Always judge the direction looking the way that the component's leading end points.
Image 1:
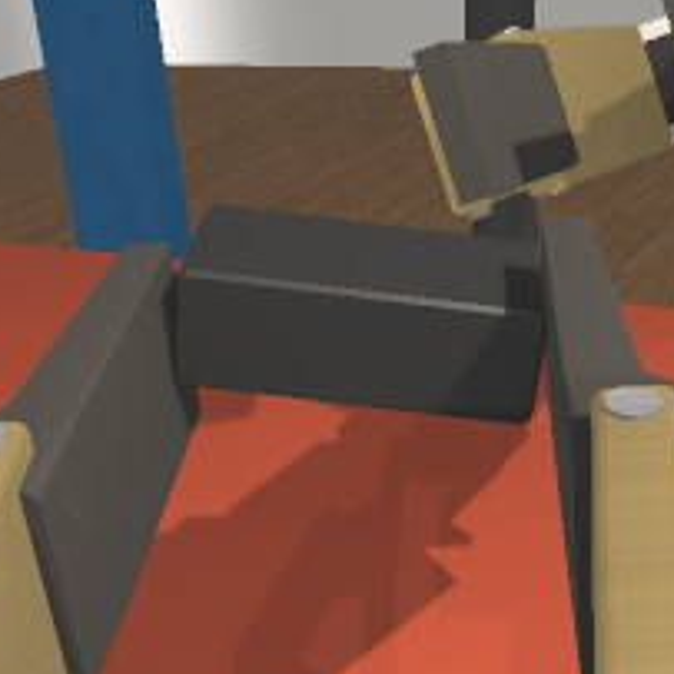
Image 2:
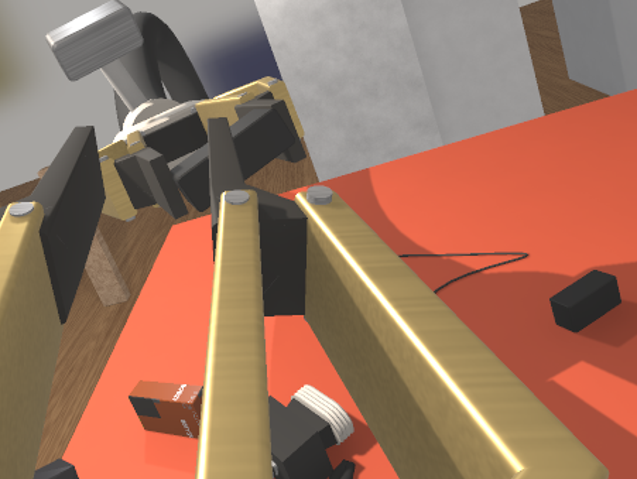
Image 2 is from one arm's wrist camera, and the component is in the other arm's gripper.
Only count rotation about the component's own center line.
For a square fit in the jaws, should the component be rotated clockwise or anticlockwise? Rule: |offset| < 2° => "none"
Anticlockwise
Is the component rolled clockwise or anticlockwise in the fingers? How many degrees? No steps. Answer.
Clockwise, 12°
